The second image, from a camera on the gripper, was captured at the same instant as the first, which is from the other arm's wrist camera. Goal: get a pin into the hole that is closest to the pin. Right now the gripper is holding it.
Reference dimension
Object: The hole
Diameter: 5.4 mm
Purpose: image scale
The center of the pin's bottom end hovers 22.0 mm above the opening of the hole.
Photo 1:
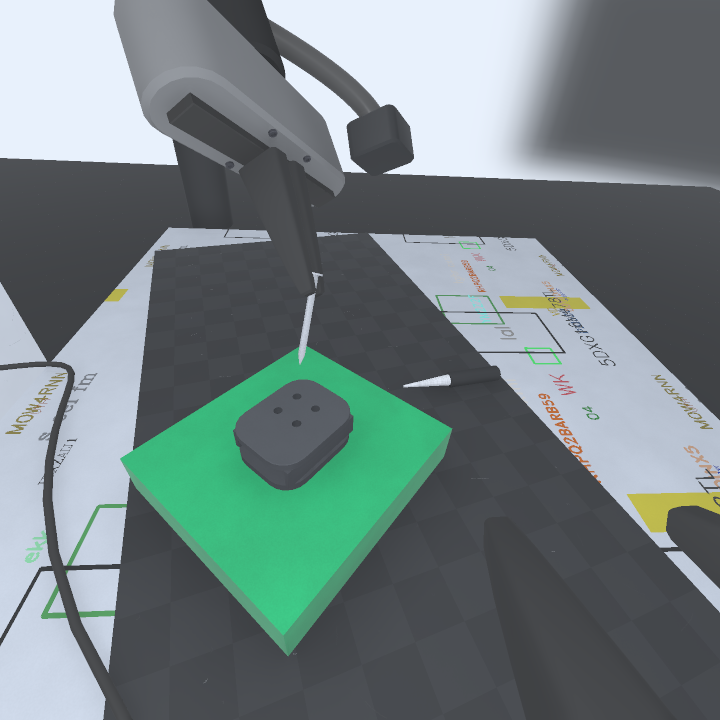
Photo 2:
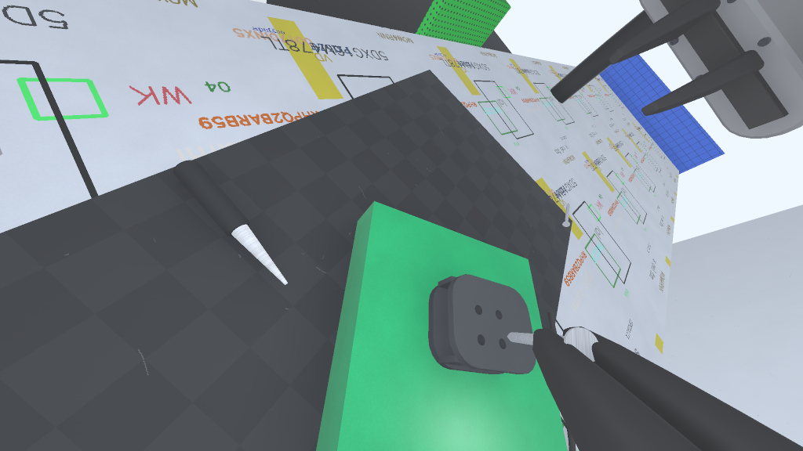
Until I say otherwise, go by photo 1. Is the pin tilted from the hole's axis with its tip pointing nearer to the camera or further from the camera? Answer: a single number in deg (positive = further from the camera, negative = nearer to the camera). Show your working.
If it were straight, the pin would be seen about 50° from end-on
It's seen about 79° from end-on
Its tail end leans 79 - 50 = 29° further from the camera, so its tip points nearer to the camera
=> -29
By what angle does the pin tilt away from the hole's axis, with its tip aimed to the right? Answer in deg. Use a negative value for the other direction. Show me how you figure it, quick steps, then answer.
Tip at (299, 364)
50 mm back along its center line: (314, 279)
If it were straight, that would be at (295, 289)
The difference has a component of 20.8 px to the right
At about 1.85 px/mm, that's 20.8 / 1.85 = 11.2 mm
Its tail end leans asin(11.2 / 50) = 13° that way, so its tip points to the left
=> -13
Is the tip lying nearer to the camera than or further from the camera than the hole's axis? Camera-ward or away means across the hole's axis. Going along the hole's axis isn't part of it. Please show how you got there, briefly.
Photo 1: tip at (299, 364), hole at (297, 396)
Photo 2: tip at (507, 336), hole at (481, 339)
Let g be the gap along the axis, d the offset away from photo 1's camera, and s the offset to the right in photo 1
s ≈ 3.0 mm
In photo 1 it looks 18.9 mm out along the axis: 0.71 g + 0.7 d - 0.01 s = 18.9
In photo 2 it looks 11.9 mm out along the axis: 0.71 g - 0.57 d - 0.4 s = 11.9
Solving: g = 22.1 mm, d = 4.6 mm
=> Further
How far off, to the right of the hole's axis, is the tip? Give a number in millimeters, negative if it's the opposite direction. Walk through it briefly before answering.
Tip at (299, 364), hole at (297, 396)
Gap along the axis ≈ 22.0 mm
Pushed straight in, it lands at (301, 391)
Its miss has a component of 4.8 px to the right
Scale that way ≈ 1.62 px/mm
Offset = 4.8 / 1.62 = 3.0 mm
=> 3.0
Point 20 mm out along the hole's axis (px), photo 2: (511, 335)
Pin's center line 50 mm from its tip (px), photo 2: (574, 344)
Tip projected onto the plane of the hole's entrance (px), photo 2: (473, 341)
